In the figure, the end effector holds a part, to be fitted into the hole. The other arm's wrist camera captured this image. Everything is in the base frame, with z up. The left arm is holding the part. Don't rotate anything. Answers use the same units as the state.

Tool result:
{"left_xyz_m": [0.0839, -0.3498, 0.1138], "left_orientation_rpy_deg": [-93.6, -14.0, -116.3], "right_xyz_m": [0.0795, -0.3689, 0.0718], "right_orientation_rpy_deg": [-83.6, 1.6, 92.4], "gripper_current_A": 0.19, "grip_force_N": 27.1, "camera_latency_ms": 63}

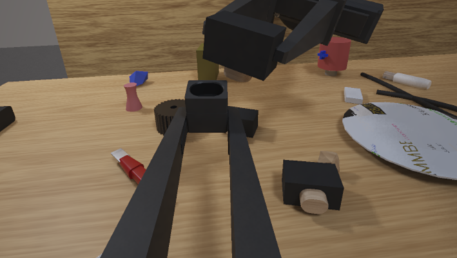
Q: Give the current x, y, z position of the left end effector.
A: [0.0839, -0.3498, 0.1138]

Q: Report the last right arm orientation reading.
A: [-83.6, 1.6, 92.4]
